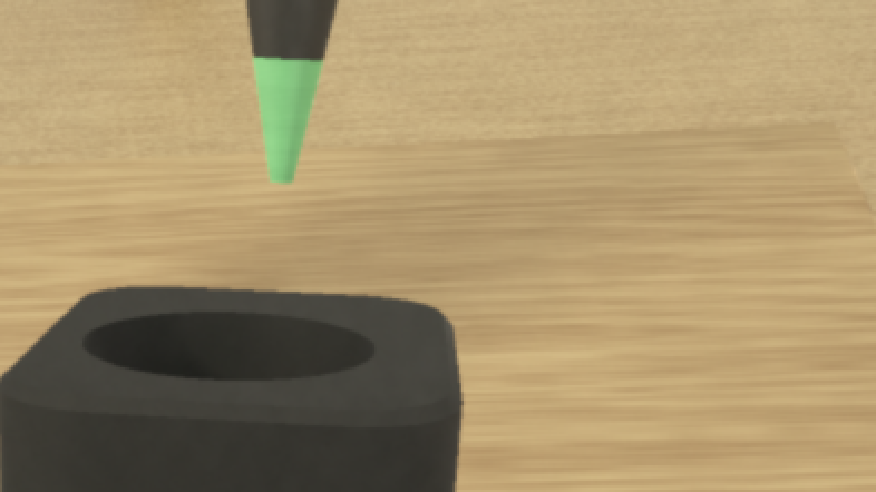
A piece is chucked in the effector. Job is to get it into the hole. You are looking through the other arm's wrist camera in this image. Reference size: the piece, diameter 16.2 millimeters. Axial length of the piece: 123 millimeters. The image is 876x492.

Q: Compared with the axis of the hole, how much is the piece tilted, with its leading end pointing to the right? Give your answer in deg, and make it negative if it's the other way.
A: -1.0
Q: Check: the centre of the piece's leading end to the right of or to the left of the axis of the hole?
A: right
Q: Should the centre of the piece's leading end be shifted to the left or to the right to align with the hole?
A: left
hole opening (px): (228, 343)
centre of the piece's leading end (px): (281, 181)
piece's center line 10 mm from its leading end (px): (289, 30)
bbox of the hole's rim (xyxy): [82, 311, 374, 380]
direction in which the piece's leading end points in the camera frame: [-0.04, 0.93, 0.35]
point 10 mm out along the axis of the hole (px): (232, 205)
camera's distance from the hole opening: 11.1 cm
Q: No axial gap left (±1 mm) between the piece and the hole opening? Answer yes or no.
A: no
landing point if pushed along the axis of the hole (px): (274, 350)
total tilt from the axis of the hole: 1.5°
